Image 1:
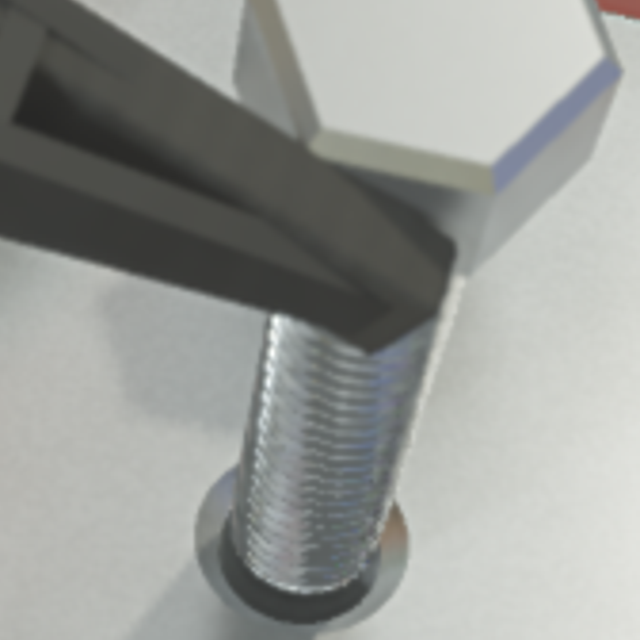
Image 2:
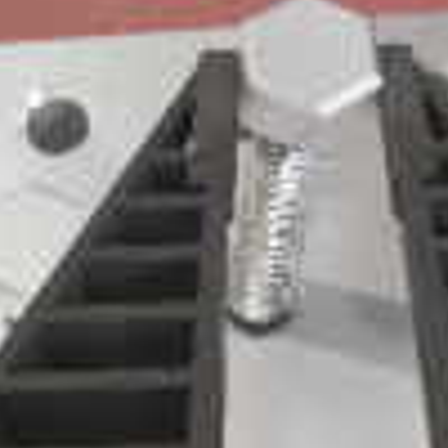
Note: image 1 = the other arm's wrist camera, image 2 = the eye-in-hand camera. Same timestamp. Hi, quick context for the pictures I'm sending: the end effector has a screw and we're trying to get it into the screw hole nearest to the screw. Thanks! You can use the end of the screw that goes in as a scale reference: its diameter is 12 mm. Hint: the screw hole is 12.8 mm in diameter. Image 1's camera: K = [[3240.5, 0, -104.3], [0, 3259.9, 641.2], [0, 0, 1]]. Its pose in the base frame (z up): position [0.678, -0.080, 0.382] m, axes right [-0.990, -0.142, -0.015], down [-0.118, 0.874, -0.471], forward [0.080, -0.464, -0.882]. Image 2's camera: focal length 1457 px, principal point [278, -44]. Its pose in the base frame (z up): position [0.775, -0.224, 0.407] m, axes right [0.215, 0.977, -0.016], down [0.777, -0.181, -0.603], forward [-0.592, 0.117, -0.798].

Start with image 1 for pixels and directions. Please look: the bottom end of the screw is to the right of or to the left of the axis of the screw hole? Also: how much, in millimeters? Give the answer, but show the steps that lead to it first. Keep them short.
Tip at [304, 524], screw hole at [301, 539]
Gap along the axis ≈ 2.4 mm
Pushed straight in, it lands at [301, 540]
Its miss has a component of 0.3 px left
Scale that way ≈ 12.94 px/mm
Offset = 0.3 / 12.94 = 0.0 mm
Answer: 0.0 mm

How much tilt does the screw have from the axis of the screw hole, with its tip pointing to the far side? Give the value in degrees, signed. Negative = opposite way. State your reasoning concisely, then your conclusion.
If it were straight, the screw would be seen about 31° from end-on
It's seen about 23° from end-on
Its upper end leans 31 - 23 = 8° to the near side, so its tip points to the far side
Answer: 8

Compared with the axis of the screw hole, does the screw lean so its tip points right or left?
left

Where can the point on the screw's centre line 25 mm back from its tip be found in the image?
[340, 388]

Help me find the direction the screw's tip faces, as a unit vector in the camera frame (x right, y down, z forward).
[0.02, 0.35, 0.94]

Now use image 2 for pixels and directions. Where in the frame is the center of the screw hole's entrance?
[258, 297]

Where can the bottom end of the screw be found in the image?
[258, 291]

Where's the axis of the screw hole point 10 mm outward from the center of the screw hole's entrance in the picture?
[257, 273]

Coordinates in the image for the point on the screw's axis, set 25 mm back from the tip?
[274, 221]

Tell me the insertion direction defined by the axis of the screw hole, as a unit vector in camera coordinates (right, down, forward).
[0.02, 0.60, 0.80]

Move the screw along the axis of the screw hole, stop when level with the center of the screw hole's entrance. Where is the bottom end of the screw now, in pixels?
[258, 297]
